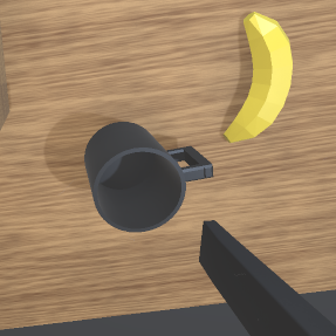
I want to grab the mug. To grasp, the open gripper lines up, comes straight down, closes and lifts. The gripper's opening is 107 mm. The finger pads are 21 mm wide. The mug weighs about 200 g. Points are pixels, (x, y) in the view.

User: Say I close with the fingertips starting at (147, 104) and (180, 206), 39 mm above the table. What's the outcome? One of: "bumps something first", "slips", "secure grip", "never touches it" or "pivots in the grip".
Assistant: secure grip
